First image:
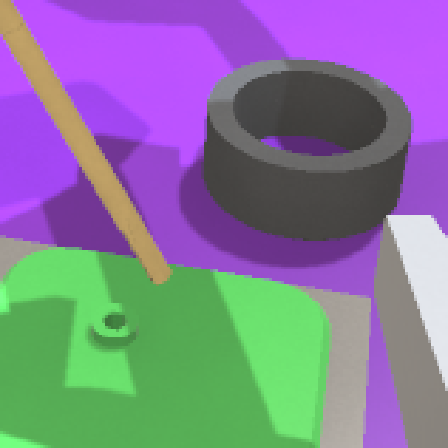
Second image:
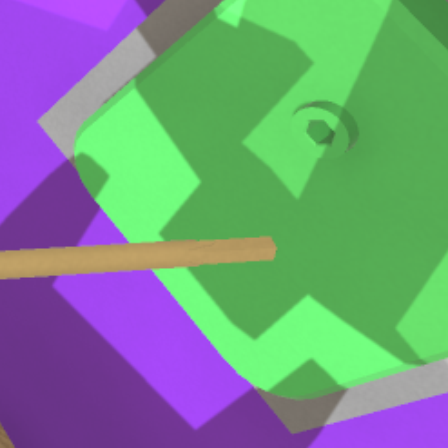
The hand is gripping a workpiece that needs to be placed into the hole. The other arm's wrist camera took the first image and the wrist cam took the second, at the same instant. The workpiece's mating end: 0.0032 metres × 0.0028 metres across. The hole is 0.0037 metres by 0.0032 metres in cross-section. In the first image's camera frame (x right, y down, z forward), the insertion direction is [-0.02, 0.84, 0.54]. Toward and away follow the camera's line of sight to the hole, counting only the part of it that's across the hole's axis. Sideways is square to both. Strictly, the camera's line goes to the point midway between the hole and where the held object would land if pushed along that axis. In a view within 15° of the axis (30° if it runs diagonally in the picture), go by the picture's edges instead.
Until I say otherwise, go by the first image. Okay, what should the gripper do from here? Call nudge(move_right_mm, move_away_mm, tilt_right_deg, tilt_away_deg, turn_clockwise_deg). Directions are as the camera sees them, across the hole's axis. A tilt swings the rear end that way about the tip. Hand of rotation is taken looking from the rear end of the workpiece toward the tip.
nudge(-6.5, 5.9, 27, -4, 13)

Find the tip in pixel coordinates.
(162, 277)

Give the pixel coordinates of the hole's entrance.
(114, 320)

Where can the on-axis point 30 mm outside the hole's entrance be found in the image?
(116, 155)

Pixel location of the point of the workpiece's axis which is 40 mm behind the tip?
(19, 38)

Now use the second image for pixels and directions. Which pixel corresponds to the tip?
(268, 248)

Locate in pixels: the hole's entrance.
(319, 133)

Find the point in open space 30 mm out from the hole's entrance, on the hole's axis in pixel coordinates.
(162, 246)

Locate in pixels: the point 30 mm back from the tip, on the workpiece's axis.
(39, 262)

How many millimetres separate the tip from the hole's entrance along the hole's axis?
14 mm

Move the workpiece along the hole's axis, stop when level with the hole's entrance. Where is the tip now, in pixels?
(337, 195)

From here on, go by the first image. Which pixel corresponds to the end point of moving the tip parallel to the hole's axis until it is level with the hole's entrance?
(159, 350)

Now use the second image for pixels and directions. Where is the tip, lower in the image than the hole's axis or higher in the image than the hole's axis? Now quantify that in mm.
Lower, 7 mm

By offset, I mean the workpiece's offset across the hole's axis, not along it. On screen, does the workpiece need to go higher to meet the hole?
Yes
